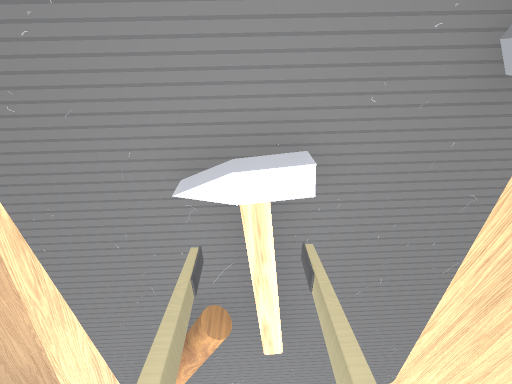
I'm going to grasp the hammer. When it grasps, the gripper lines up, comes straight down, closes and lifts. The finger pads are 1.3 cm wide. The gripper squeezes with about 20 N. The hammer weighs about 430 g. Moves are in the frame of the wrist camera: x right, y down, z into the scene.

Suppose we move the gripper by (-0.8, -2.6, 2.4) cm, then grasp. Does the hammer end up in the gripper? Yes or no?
No

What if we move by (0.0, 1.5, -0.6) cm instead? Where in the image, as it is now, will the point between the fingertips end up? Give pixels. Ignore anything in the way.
(252, 279)
